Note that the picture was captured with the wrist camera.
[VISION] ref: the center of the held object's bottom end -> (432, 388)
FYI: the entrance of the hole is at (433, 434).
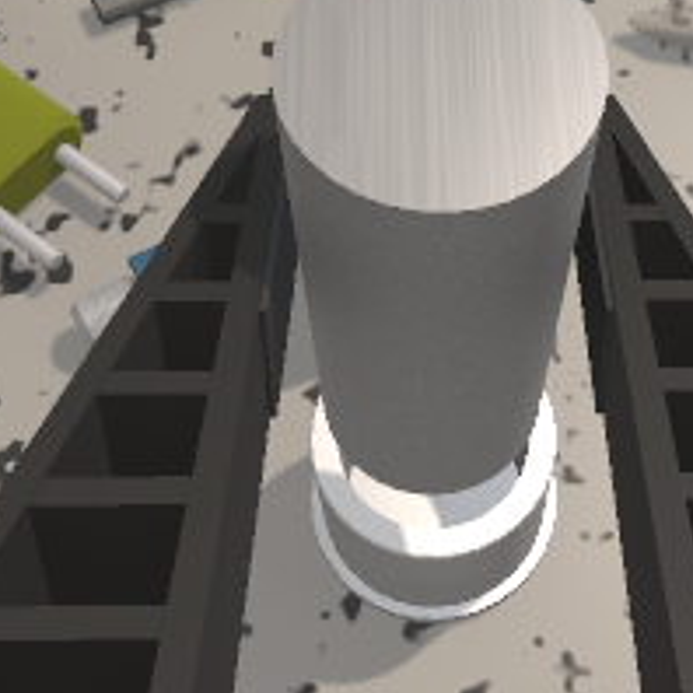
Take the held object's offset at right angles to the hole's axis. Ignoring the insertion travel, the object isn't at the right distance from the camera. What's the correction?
Move it farther from the camera.
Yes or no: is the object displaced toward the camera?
Yes
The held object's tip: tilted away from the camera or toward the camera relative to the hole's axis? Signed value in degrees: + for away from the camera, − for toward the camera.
0.8
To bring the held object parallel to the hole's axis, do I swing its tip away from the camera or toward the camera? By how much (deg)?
toward, 0.8°
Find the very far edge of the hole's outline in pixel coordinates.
(433, 346)
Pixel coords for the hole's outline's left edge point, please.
(337, 435)
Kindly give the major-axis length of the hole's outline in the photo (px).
192 px
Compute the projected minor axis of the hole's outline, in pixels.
182 px
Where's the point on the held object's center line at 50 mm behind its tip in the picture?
(436, 214)
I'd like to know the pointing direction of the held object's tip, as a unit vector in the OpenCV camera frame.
[-0.04, 0.51, 0.86]
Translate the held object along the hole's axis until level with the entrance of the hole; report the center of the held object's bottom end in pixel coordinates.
(433, 479)
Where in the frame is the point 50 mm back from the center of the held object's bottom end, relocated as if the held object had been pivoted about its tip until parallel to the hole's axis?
(430, 208)
